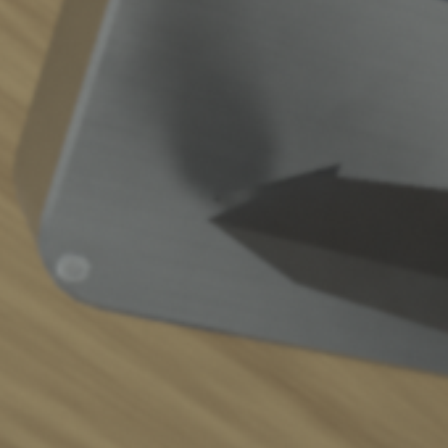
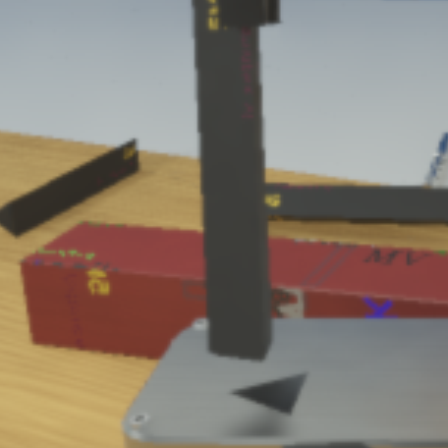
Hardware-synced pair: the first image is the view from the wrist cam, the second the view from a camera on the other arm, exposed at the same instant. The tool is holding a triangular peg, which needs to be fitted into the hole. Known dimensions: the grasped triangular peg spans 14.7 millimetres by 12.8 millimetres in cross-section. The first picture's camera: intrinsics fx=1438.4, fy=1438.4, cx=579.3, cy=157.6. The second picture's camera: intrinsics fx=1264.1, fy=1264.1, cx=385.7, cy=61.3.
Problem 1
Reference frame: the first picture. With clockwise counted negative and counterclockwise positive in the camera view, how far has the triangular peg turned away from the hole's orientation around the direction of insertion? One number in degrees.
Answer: +8°
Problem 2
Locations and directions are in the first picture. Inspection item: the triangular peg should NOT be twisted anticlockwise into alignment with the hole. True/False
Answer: True
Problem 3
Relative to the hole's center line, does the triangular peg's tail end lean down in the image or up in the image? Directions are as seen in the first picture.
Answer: up
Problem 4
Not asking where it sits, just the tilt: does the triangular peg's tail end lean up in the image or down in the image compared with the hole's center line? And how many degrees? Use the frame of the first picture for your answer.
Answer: up, 11 degrees
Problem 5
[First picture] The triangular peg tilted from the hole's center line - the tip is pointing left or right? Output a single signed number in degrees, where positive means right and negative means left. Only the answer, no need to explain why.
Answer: -4
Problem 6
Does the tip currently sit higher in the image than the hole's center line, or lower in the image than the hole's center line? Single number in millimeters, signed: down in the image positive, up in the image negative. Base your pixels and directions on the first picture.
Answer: -1.7
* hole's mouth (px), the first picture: (286, 215)
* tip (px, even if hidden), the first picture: (268, 225)
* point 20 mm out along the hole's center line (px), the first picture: (327, 257)
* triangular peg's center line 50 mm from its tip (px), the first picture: (421, 259)
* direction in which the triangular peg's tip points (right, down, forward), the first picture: [-0.50, -0.03, 0.87]
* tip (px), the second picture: (249, 354)
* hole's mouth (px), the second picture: (275, 392)
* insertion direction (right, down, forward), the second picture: [0.07, 0.97, 0.24]
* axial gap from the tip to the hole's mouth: 8.8 mm
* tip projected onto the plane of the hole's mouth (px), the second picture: (253, 392)
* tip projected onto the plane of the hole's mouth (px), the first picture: (252, 207)
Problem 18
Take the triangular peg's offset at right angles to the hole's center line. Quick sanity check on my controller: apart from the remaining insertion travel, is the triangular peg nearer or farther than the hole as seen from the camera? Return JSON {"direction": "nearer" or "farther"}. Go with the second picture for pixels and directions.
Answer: {"direction": "farther"}
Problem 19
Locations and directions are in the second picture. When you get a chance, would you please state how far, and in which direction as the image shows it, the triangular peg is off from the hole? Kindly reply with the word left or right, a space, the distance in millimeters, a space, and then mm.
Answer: left 4.7 mm
